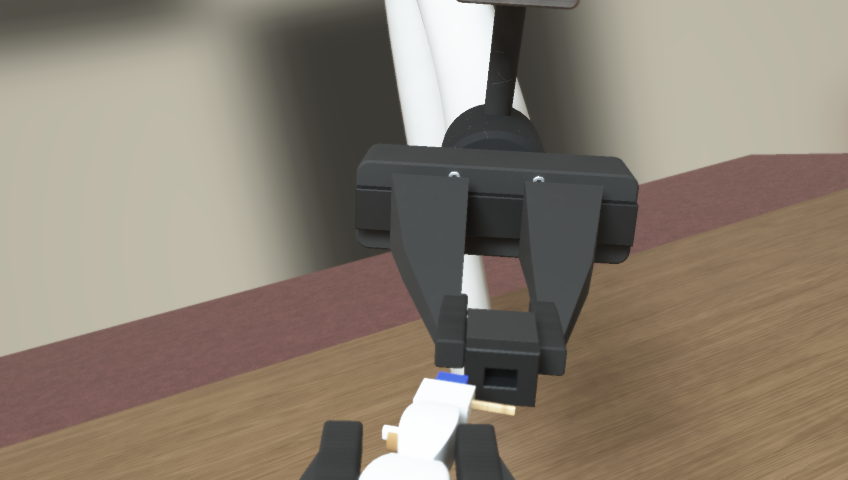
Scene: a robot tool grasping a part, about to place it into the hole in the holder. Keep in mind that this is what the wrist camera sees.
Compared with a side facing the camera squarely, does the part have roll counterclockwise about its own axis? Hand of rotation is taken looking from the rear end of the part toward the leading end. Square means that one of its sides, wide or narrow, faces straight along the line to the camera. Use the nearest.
yes

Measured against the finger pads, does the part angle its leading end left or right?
right

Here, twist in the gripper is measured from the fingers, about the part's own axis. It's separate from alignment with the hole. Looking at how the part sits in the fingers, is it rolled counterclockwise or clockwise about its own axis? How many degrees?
0 degrees

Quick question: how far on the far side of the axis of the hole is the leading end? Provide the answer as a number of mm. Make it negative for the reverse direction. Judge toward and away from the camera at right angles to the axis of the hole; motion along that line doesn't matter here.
-3.9

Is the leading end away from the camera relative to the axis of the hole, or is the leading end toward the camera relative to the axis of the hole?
toward

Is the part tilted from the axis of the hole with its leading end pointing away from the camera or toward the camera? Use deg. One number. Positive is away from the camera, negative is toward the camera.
+2

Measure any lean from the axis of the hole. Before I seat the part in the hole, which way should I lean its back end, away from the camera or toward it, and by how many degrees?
Away from the camera, by 2 degrees.

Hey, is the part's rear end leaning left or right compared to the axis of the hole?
left

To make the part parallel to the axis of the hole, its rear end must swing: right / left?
right

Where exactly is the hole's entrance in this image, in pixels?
[500, 378]

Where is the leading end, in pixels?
[453, 381]

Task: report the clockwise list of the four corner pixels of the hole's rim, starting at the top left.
[485, 368], [517, 371], [516, 388], [484, 386]

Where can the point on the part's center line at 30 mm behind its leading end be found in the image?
[423, 451]

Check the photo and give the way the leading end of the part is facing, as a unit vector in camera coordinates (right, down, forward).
[0.24, -0.29, 0.93]

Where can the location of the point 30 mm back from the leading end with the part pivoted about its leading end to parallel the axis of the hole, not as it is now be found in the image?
[447, 458]

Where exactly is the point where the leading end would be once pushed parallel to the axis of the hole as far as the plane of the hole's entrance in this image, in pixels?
[454, 363]

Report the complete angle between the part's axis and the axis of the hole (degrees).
10 degrees
